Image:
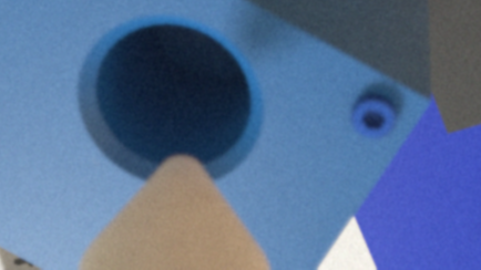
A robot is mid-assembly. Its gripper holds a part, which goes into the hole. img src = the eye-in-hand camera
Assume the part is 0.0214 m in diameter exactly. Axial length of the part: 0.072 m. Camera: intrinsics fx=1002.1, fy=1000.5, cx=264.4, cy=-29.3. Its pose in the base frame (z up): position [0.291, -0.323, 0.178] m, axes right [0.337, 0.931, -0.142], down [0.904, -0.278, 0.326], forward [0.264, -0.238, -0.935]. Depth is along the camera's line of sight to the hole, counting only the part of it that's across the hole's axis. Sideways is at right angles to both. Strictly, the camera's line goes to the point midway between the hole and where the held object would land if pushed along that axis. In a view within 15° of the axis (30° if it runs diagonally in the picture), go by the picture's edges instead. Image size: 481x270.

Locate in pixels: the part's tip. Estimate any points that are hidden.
(181, 172)
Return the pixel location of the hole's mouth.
(169, 103)
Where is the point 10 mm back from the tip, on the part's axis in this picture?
(178, 226)
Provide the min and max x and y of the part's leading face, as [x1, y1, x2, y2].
[160, 155, 202, 189]
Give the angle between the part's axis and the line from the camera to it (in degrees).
39°
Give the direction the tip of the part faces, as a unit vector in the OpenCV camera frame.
[-0.03, -0.46, 0.89]
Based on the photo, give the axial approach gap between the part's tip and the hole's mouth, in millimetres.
12 mm
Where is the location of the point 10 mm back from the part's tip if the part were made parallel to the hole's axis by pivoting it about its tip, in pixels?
(163, 216)
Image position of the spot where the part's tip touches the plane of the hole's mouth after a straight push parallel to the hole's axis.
(200, 129)
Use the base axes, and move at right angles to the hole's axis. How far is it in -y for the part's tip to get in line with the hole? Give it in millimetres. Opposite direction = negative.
+3
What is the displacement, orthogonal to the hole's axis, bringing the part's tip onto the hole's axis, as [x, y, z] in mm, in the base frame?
[-4.8, -2.7, 0.0]
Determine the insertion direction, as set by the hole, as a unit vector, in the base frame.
[0.00, 0.00, -1.00]
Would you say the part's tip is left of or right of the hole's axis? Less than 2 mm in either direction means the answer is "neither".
Right
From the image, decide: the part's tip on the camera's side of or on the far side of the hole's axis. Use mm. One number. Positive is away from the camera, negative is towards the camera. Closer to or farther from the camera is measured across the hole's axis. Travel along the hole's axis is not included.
+2
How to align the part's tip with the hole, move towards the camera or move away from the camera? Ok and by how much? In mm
Towards, 2 mm
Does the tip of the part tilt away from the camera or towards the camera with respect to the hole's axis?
Towards
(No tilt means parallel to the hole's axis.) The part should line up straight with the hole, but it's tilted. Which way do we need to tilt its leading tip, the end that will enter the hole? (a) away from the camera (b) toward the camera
a
